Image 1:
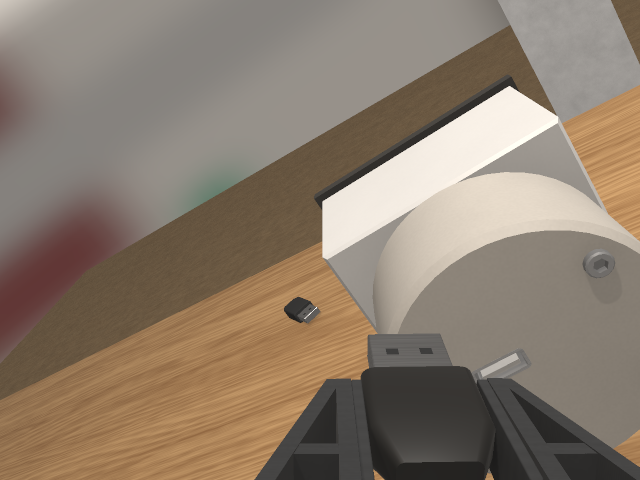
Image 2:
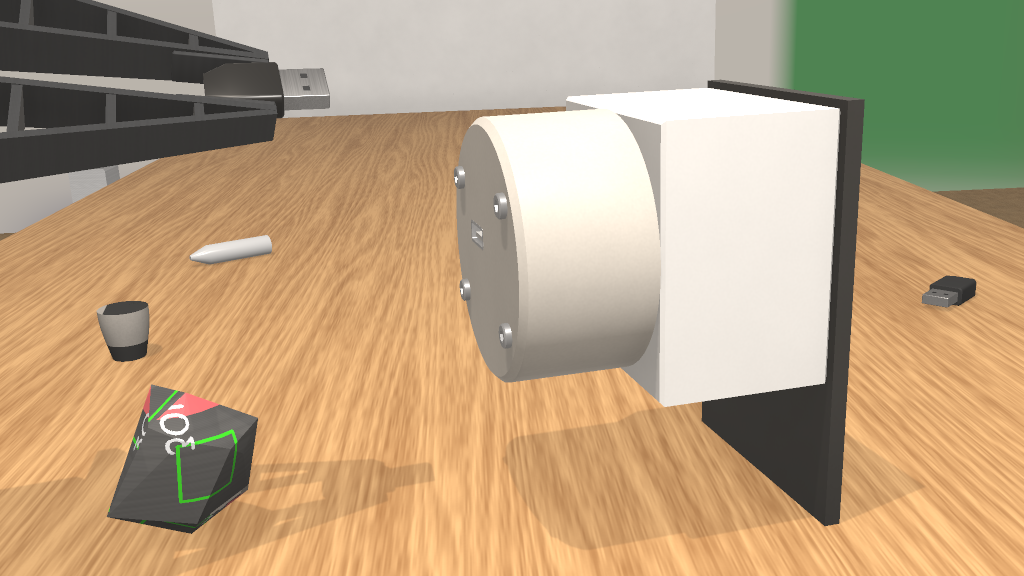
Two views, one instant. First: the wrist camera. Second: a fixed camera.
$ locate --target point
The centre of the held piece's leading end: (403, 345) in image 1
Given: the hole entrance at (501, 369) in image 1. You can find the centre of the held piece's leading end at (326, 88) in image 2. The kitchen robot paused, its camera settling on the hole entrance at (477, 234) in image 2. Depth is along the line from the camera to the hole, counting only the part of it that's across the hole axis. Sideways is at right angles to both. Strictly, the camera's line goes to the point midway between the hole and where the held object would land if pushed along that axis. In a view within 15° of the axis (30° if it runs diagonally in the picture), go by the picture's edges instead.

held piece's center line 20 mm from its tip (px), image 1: (424, 420)
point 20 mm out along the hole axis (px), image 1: (525, 425)
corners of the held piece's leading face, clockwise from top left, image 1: (367, 333), (440, 332), (438, 356), (367, 357)
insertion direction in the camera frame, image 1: [0.01, -0.39, 0.92]
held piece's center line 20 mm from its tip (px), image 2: (249, 90)
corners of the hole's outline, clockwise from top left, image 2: (471, 222), (482, 230), (482, 247), (472, 238)
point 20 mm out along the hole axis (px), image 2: (406, 241)
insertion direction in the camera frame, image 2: [0.96, -0.11, 0.25]
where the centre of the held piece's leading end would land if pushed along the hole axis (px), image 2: (463, 80)
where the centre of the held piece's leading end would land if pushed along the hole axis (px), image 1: (383, 251)

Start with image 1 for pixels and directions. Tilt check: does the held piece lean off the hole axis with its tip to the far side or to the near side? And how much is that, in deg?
2° to the far side

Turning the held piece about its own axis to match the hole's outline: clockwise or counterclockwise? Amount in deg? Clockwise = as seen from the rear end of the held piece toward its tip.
33° counterclockwise

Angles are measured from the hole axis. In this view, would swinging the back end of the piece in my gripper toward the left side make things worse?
No

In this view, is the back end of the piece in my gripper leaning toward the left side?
No

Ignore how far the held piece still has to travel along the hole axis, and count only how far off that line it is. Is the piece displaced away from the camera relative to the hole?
No

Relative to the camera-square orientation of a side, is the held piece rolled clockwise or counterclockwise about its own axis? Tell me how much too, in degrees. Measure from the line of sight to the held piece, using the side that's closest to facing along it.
16° clockwise
